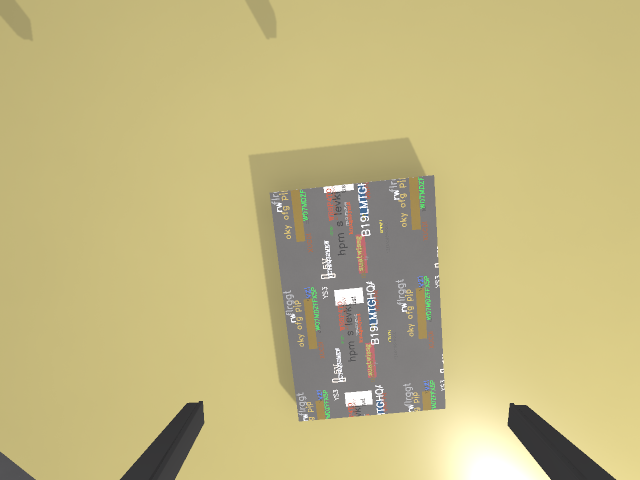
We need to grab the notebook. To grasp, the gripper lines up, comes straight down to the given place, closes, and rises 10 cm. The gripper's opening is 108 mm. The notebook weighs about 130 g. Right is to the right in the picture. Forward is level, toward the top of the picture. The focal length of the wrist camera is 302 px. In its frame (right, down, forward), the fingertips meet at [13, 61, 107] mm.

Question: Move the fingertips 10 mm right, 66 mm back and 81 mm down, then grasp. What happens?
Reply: A finger catches its edge, and pushes it aside.

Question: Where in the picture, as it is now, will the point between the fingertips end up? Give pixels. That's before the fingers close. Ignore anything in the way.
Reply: [355, 416]

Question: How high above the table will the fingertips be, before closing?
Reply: 6 mm

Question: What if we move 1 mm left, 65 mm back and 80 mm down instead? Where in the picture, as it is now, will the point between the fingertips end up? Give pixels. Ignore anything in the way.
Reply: [338, 415]
